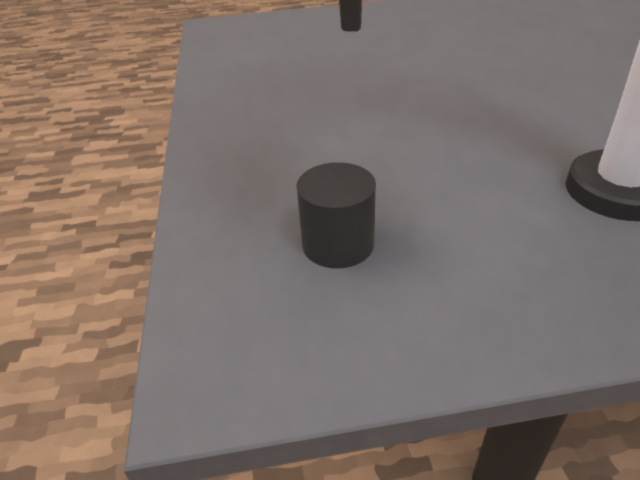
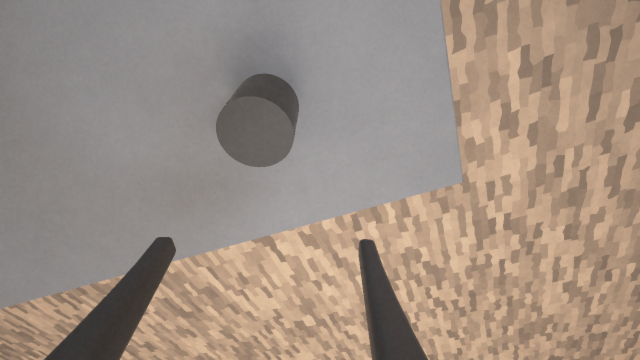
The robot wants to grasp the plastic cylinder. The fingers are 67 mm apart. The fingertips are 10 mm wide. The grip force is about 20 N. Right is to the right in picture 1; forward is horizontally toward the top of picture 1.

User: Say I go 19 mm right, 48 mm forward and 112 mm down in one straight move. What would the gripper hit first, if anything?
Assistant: Nothing
